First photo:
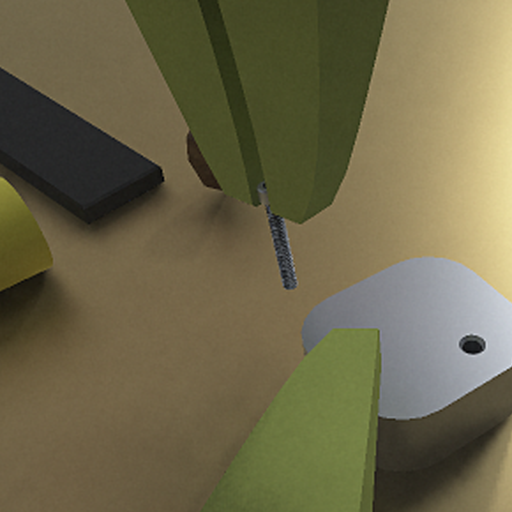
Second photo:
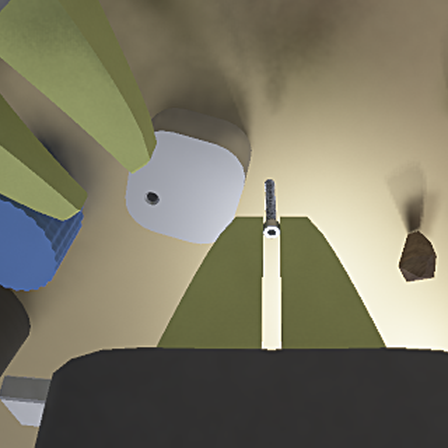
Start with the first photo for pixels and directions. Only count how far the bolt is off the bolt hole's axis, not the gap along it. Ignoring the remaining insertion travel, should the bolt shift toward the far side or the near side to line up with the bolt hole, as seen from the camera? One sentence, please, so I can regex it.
It should shift toward the near side.

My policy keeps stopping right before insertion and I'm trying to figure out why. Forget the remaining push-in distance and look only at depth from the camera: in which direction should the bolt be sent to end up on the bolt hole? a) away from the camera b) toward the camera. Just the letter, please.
b

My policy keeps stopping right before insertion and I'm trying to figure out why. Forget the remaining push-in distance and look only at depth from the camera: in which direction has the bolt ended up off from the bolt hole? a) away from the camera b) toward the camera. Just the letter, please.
a

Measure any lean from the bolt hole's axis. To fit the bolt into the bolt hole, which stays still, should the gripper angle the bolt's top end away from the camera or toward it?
Angle the top end 6 degrees toward the camera.

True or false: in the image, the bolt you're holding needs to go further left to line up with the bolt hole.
False

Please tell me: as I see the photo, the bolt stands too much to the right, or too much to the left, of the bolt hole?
Too much to the left

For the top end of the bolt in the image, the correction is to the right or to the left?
right

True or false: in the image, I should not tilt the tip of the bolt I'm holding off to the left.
False
